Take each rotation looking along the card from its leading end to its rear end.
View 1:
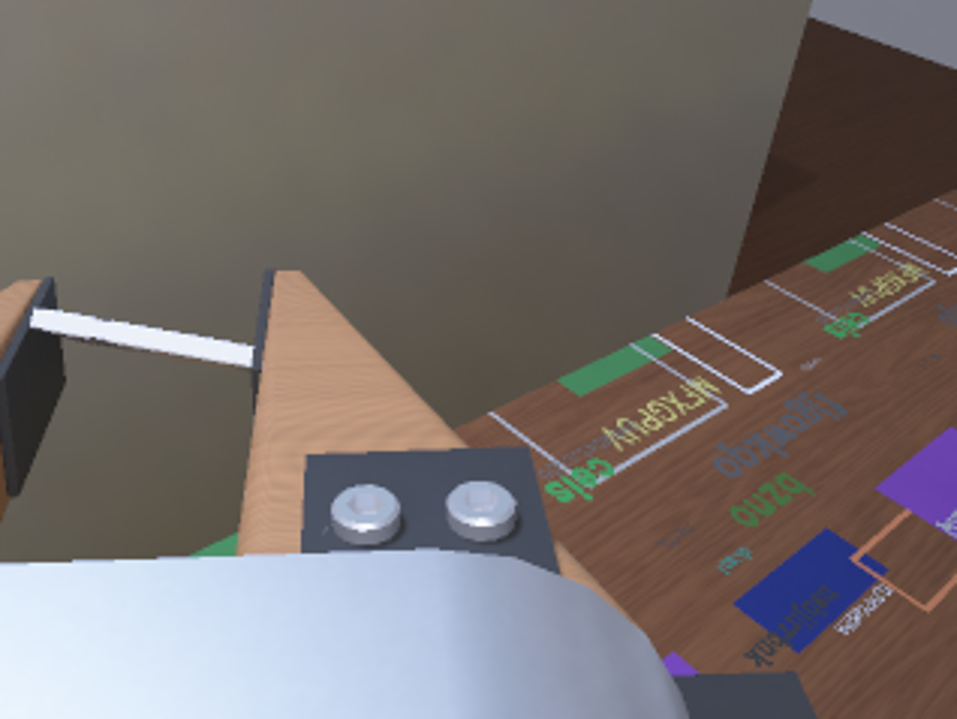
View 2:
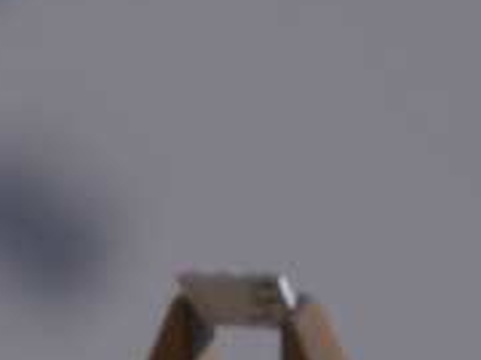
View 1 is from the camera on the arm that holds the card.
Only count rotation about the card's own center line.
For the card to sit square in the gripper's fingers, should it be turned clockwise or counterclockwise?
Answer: clockwise

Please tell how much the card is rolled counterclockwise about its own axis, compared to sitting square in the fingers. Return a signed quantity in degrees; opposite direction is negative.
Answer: 12
